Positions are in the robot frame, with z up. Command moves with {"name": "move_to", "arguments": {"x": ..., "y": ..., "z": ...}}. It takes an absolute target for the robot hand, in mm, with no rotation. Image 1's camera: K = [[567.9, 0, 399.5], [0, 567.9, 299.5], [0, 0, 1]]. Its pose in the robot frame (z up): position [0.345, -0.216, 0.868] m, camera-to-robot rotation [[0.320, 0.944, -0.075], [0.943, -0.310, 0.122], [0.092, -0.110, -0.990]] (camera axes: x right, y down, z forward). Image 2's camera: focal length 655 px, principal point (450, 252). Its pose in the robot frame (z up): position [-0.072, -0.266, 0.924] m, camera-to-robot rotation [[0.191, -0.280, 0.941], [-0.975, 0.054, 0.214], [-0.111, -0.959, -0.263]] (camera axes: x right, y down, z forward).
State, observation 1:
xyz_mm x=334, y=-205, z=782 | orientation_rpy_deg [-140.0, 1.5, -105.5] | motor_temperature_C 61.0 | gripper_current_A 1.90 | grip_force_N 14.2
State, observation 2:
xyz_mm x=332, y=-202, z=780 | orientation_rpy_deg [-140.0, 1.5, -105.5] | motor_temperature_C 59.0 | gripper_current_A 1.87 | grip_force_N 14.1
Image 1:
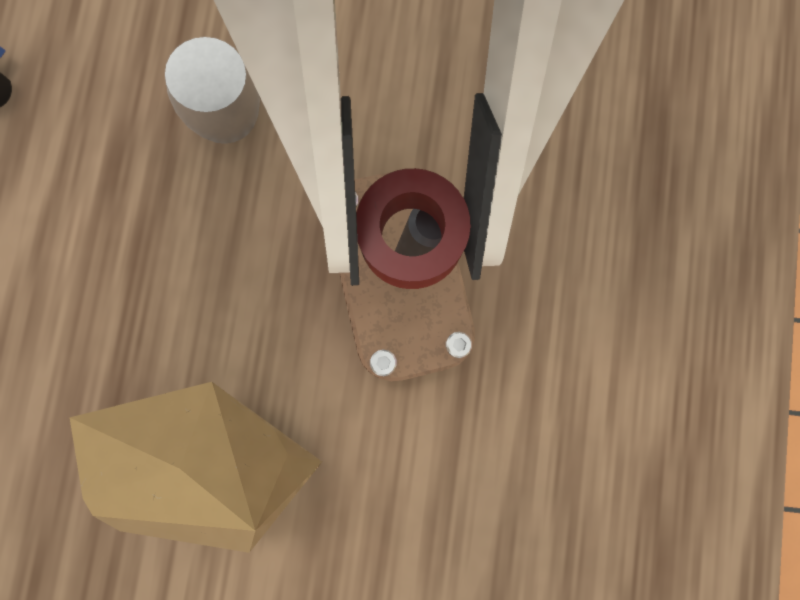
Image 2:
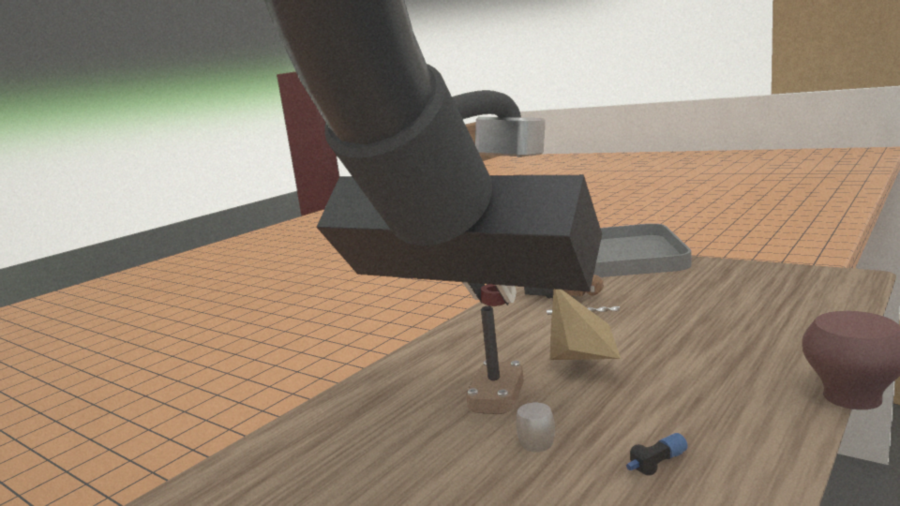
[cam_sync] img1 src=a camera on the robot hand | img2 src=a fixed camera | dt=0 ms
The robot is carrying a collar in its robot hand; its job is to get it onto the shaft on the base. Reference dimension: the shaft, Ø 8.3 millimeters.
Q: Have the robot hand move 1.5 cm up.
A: {"name": "move_to", "arguments": {"x": 332, "y": -202, "z": 795}}
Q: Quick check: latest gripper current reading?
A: 1.87 A
